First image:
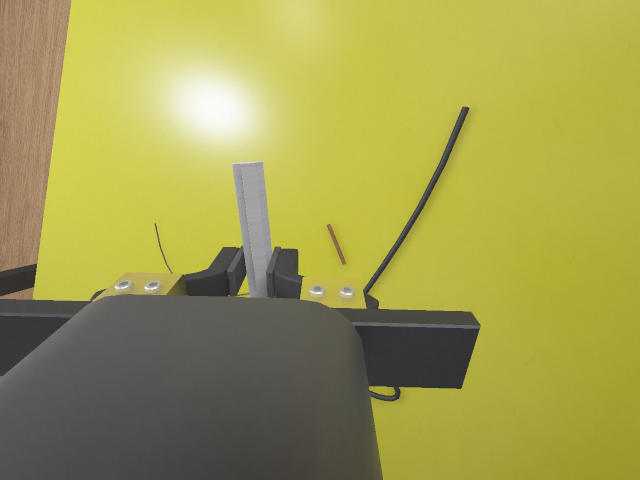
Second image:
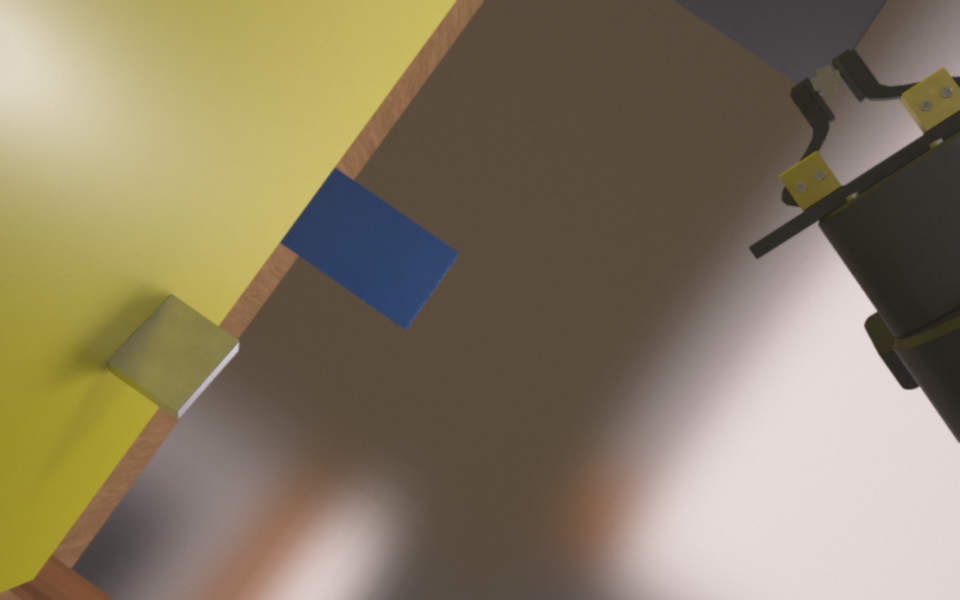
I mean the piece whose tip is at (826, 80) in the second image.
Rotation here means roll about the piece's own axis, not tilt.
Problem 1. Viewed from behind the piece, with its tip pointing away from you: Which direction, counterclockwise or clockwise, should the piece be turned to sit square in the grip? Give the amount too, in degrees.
clockwise, 17°
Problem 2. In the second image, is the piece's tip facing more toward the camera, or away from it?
toward
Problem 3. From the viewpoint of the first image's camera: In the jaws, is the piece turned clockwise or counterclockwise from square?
counterclockwise
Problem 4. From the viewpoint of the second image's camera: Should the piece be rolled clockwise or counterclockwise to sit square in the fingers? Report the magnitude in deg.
counterclockwise, 17°
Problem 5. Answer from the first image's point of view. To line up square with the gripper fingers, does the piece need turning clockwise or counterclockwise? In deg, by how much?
clockwise, 17°
